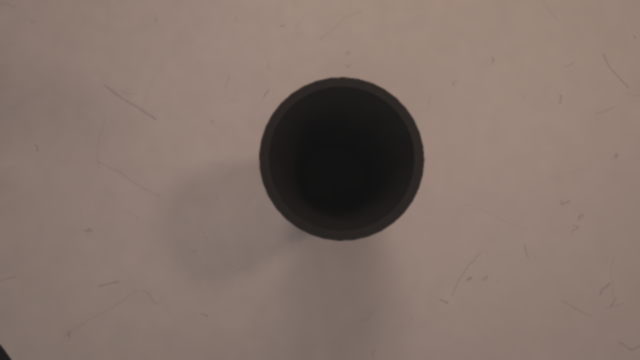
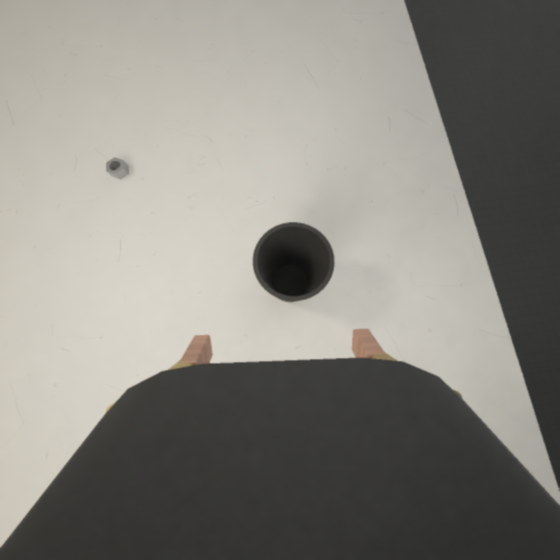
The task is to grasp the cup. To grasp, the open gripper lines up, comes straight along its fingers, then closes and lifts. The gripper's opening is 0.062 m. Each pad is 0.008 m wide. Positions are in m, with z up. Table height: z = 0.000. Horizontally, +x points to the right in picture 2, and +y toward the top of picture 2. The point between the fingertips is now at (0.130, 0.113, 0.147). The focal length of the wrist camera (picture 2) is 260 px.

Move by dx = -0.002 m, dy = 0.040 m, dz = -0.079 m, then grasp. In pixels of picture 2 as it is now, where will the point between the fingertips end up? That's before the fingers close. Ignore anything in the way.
(278, 285)

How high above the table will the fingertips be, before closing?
0.068 m

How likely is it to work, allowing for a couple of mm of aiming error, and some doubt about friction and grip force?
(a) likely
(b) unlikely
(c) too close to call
b
